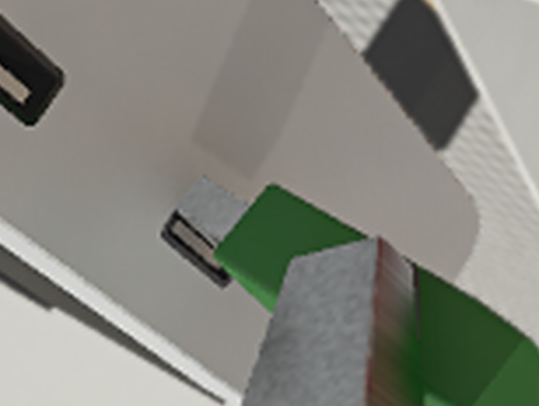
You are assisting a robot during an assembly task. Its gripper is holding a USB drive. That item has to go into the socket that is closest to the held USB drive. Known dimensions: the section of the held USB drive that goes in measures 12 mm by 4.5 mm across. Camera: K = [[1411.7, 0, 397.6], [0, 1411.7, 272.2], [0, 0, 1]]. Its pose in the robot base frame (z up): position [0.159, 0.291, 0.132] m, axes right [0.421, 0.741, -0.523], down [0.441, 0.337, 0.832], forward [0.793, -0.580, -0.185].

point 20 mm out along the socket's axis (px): (337, 304)
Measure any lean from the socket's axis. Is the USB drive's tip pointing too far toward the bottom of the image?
No
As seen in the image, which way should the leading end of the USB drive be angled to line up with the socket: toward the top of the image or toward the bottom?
bottom
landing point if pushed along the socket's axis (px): (202, 213)
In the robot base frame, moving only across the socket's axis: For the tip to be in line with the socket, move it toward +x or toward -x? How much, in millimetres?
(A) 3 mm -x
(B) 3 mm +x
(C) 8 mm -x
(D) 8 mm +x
B
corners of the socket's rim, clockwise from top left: (189, 196), (247, 248), (224, 282), (165, 232)
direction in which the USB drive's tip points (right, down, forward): [-0.66, -0.39, 0.64]
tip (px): (216, 220)
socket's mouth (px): (207, 240)
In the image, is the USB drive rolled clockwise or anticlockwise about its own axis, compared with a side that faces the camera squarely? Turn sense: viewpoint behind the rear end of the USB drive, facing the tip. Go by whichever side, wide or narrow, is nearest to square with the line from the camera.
clockwise
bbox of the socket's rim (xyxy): [165, 196, 247, 282]
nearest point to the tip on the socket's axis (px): (221, 247)
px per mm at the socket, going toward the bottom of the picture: 9.0
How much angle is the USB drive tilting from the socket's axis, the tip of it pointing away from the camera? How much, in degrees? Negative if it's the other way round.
4.2
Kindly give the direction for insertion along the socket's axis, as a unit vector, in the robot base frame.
[0.00, -1.00, 0.00]
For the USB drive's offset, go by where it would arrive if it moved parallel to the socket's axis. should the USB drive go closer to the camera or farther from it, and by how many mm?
farther from the camera, 3 mm
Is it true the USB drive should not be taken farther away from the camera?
No
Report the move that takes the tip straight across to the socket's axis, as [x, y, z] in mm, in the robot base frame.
[3.1, 0.0, 1.8]
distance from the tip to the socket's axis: 4 mm
